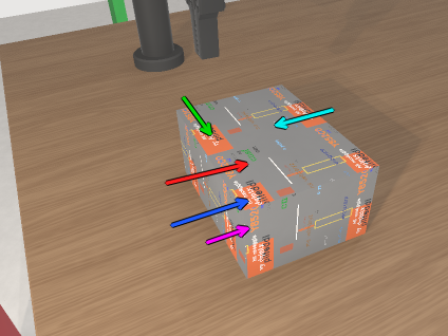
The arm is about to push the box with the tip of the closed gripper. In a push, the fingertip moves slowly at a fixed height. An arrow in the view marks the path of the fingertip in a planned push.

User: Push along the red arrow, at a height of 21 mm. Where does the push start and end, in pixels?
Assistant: From (167, 182) to (245, 164)

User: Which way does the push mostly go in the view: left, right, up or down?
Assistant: right

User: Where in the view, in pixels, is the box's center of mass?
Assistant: (266, 169)

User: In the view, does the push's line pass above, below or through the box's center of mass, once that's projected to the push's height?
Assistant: Above it

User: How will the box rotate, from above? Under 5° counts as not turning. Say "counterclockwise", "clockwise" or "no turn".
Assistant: clockwise
